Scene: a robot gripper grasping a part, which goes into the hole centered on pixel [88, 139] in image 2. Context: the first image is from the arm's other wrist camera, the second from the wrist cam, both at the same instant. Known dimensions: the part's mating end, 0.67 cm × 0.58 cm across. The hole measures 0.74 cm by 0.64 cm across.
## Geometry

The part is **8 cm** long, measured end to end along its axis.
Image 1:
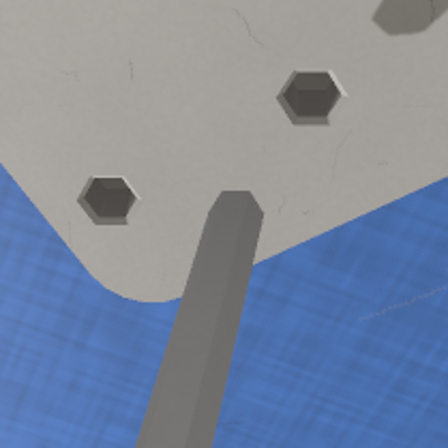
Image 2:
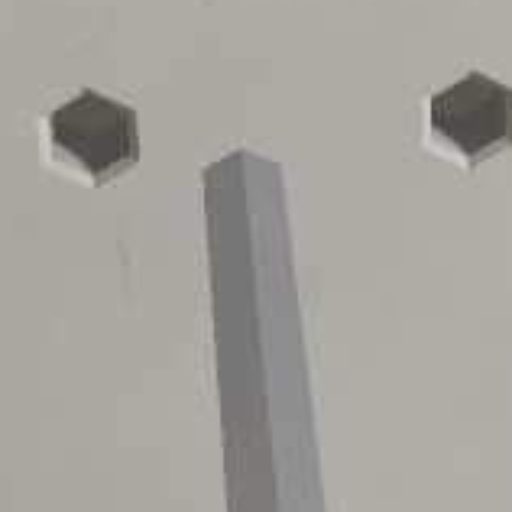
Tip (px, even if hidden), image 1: (236, 211)
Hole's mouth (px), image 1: (312, 97)
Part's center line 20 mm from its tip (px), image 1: (214, 293)
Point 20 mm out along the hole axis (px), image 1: (312, 182)
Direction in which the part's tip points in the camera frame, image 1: [0.19, -0.47, 0.86]
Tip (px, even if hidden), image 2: (242, 182)
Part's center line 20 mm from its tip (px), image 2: (259, 355)
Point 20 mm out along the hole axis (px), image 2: (85, 261)
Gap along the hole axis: 13.8 mm
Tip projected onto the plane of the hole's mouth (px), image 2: (232, 104)
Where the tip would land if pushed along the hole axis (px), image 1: (242, 152)
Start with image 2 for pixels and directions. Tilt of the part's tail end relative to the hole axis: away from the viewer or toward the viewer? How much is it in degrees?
8 degrees away
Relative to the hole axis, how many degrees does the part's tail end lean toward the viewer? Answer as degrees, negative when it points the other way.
-8
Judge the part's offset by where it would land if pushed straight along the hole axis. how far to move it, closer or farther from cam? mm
farther, 2.7 mm
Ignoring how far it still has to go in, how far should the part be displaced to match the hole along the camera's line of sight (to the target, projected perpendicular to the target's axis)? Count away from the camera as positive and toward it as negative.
+2.7 mm
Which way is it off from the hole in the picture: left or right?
Right
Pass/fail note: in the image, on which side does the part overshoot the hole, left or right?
Right
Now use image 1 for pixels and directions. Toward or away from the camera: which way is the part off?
Away from the camera
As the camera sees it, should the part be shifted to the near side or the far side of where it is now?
the near side
